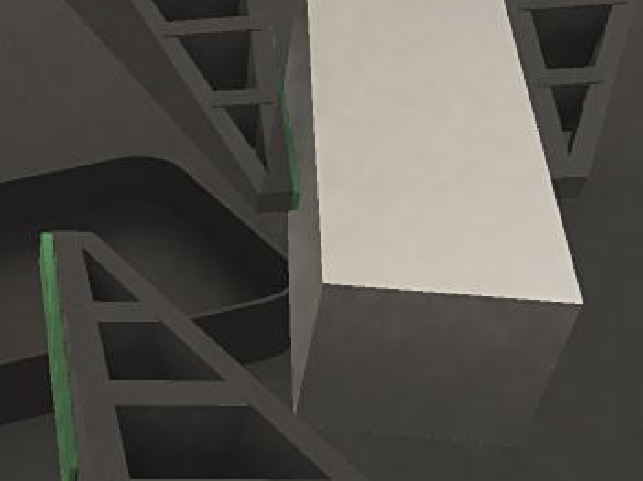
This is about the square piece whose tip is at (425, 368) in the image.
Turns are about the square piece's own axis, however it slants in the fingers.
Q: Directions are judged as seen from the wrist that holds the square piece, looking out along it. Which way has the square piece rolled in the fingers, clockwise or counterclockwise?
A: counterclockwise
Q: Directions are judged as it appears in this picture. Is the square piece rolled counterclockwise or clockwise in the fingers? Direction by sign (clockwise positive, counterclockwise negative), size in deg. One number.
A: 3
